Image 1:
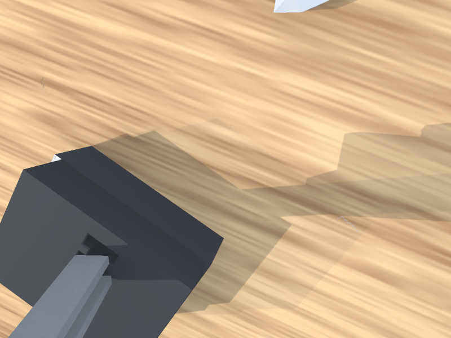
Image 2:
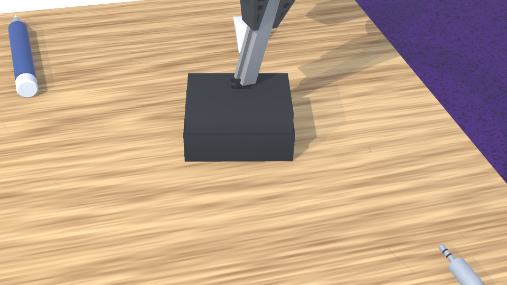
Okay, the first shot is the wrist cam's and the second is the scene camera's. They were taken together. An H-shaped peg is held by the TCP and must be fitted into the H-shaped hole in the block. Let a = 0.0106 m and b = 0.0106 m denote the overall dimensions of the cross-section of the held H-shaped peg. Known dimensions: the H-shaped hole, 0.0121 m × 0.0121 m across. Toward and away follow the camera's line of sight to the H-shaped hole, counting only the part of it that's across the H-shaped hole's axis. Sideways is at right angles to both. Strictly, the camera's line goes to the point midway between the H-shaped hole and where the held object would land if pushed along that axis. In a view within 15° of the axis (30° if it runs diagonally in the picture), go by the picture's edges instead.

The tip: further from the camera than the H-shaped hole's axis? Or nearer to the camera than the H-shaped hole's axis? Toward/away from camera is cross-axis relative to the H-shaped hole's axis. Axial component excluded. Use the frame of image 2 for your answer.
nearer

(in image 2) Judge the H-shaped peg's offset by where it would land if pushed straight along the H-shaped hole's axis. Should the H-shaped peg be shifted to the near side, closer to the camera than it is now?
No

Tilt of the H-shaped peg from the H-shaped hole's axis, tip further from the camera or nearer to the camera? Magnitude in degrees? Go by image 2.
nearer, 1 deg

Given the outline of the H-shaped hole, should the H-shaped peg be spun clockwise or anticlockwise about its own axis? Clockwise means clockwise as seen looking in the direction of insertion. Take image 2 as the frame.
clockwise

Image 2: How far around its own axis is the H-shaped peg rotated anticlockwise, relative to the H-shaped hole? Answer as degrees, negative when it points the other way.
32

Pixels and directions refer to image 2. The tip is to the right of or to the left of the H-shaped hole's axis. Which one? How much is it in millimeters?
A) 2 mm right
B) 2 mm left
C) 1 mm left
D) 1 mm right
A

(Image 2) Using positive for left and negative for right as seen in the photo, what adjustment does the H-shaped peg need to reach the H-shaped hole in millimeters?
+2 mm

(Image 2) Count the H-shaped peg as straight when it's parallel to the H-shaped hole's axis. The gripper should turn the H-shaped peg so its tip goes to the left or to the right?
So the tip goes to the right.

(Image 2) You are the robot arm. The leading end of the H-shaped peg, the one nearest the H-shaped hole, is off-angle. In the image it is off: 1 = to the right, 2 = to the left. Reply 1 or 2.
2

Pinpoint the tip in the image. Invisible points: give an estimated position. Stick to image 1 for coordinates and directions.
(94, 268)

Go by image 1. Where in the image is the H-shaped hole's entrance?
(95, 258)

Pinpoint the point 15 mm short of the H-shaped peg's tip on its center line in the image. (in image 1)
(72, 301)

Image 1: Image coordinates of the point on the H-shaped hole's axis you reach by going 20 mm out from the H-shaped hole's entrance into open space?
(50, 294)

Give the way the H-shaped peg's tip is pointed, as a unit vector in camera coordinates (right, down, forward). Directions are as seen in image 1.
[0.02, -0.32, 0.95]

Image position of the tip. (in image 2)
(244, 80)

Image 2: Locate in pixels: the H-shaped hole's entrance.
(241, 83)

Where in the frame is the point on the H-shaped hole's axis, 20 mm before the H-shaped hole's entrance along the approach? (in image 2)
(241, 57)

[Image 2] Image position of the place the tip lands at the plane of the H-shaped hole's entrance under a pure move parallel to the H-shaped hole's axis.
(244, 83)

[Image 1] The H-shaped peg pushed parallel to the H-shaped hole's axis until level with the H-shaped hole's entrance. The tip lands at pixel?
(99, 264)

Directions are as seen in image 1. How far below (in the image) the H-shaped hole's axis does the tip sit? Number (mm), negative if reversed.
2

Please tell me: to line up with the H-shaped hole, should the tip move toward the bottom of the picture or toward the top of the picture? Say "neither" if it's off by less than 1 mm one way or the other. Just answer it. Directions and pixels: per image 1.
up
